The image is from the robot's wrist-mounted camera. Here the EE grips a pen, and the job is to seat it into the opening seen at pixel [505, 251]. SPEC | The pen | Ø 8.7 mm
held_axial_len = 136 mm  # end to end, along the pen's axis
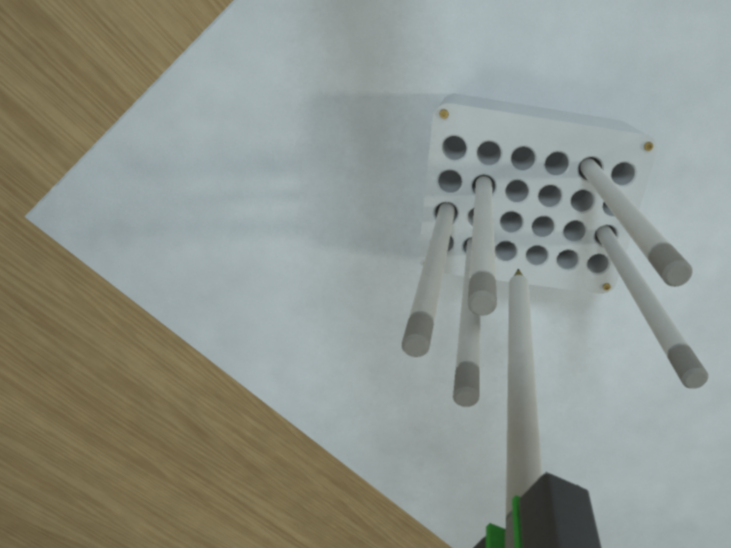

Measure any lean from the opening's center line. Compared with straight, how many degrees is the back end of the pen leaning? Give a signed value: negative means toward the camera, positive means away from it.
-2°
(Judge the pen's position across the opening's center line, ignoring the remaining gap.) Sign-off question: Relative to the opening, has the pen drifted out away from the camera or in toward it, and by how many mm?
In toward the camera, 10.1 mm
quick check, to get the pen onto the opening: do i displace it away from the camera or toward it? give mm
away from the camera, 10.1 mm
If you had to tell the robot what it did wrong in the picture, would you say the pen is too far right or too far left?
I'd say it's too far right.
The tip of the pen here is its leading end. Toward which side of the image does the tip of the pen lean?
Right
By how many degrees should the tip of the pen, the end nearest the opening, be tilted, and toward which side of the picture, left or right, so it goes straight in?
3° to the left
